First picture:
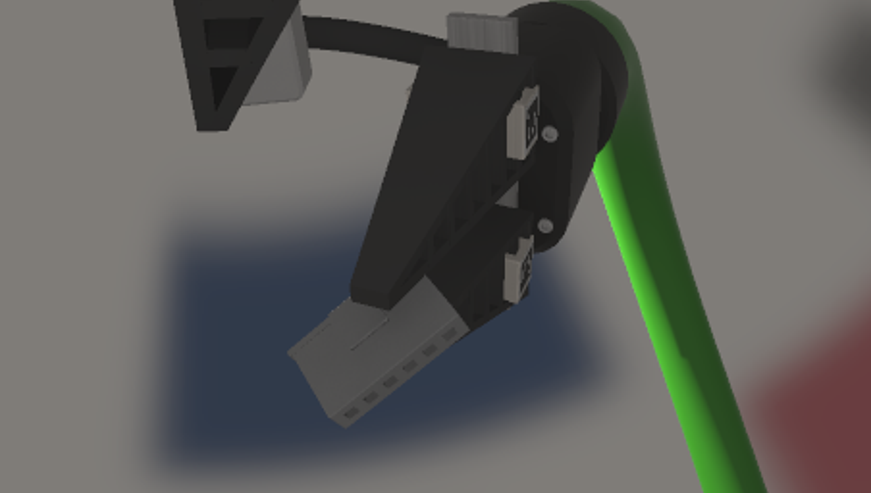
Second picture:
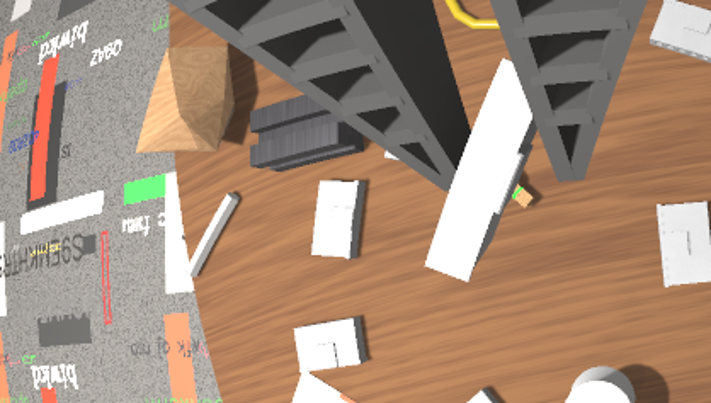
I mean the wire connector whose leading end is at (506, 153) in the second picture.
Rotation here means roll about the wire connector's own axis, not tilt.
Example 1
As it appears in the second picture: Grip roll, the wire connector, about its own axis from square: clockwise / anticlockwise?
Clockwise

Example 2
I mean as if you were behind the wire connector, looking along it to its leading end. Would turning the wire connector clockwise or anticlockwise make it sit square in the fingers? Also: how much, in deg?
Anticlockwise, 28°

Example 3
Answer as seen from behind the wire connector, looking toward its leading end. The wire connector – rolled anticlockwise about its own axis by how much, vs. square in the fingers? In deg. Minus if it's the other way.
-28

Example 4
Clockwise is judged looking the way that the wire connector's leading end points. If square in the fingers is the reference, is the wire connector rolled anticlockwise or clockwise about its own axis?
Clockwise
